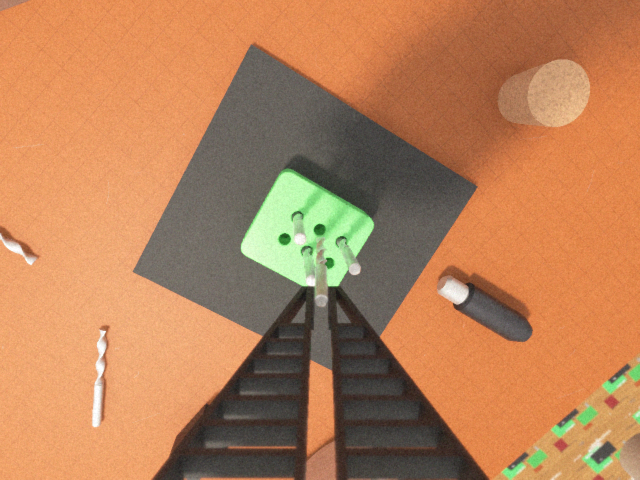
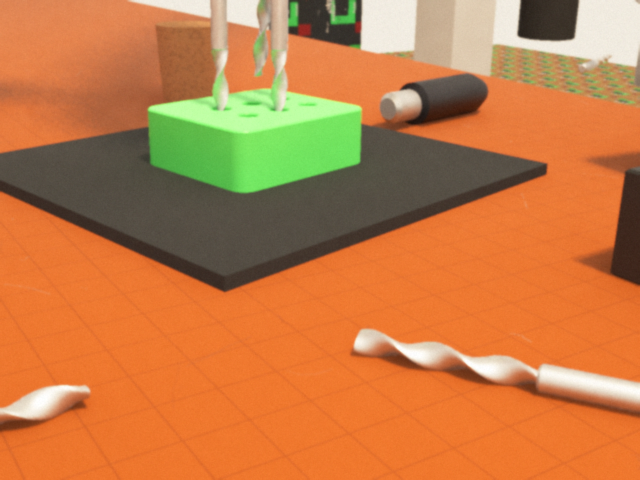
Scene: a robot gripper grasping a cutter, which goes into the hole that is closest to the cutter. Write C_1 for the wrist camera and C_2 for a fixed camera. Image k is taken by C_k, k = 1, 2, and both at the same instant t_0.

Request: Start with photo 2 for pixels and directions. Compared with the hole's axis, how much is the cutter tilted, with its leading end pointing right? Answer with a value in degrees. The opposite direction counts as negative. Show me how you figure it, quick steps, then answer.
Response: Leading end at (258, 74)
20 mm back along its center line: (264, 5)
If it were straight, that would be at (257, 3)
The difference has a component of 7.3 px right
At about 3.56 px/mm, that's 7.3 / 3.56 = 2.1 mm
Its rear end leans asin(2.1 / 20) = 6° that way, so its leading end points left
So: -6
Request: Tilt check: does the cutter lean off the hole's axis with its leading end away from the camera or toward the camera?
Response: away
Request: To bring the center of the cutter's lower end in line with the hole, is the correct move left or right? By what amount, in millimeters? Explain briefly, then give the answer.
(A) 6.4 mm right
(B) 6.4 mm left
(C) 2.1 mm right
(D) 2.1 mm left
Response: Leading end at (258, 74), hole at (251, 103)
Gap along the axis ≈ 8.5 mm
Pushed straight in, it lands at (258, 103)
Its miss has a component of 7.0 px right
Scale that way ≈ 3.4 px/mm
Offset = 7.0 / 3.4 = 2.1 mm
So: D
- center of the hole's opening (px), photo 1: (319, 229)
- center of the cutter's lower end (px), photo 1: (321, 238)
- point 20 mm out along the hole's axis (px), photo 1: (323, 240)
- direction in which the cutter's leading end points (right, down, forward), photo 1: [0.00, -0.37, 0.93]
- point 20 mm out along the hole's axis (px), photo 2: (250, 34)
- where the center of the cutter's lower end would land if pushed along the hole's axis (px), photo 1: (319, 234)
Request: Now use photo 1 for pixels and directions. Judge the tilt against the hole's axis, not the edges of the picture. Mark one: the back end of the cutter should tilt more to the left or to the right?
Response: right
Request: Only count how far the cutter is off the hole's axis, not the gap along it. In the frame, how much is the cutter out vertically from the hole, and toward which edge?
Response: 2.2 mm, toward the bottom edge
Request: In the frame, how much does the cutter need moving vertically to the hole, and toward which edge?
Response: 2.2 mm, toward the top edge
